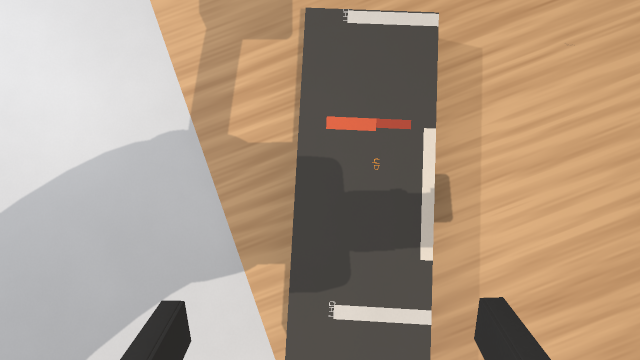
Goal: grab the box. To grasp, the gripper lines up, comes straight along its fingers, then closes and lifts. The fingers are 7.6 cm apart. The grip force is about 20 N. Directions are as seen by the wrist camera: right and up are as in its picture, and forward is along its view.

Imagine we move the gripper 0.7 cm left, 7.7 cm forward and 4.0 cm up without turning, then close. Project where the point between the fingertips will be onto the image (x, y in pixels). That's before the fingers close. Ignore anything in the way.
[310, 172]

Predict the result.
A finger hits the box on the way in.
